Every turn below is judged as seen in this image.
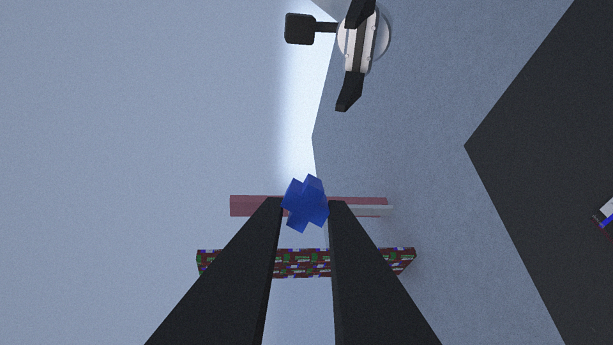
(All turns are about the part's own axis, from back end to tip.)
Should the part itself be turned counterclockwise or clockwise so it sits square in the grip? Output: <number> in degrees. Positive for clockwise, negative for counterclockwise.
-25
